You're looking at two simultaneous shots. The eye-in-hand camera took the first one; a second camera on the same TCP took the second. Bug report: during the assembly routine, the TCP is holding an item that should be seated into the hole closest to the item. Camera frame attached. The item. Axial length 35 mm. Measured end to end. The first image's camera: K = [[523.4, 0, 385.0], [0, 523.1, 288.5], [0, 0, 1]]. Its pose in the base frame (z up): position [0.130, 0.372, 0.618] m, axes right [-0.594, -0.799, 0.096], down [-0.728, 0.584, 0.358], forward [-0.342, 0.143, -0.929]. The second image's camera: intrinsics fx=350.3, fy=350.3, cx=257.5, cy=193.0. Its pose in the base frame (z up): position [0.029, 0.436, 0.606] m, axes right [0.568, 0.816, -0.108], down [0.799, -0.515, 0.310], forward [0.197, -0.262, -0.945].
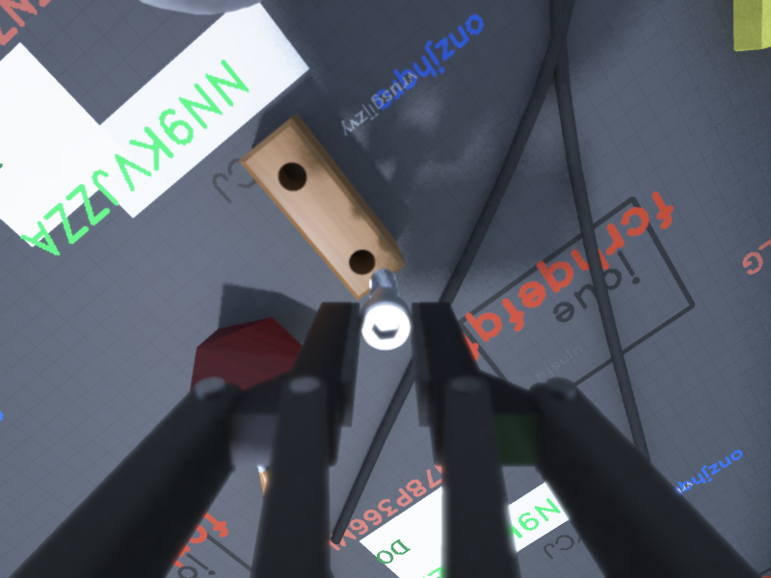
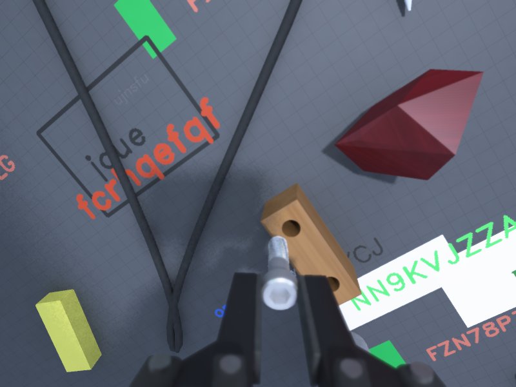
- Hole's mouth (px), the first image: (362, 262)
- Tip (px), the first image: (383, 280)
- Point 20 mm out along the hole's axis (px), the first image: (366, 283)
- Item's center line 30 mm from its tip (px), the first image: (385, 319)
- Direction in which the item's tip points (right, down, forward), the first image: [-0.02, -0.33, 0.94]
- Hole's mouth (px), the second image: (291, 228)
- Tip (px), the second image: (277, 244)
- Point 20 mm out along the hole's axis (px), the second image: (290, 248)
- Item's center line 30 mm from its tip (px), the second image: (279, 287)
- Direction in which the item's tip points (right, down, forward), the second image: [0.03, -0.35, 0.94]
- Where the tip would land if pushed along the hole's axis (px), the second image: (279, 227)
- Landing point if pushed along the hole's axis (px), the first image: (378, 262)

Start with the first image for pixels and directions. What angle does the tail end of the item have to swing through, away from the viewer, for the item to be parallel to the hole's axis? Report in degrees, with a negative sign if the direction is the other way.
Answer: 3

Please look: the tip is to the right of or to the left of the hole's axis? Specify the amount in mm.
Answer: Right, 5.1 mm

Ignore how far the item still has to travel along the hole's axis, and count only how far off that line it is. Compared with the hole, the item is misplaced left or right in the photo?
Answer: Right

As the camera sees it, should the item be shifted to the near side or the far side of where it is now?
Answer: the near side

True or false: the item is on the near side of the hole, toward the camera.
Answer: False

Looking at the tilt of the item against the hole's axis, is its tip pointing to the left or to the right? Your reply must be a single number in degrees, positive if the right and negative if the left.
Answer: 4

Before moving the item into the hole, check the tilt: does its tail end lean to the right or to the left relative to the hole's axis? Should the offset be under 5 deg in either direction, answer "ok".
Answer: ok
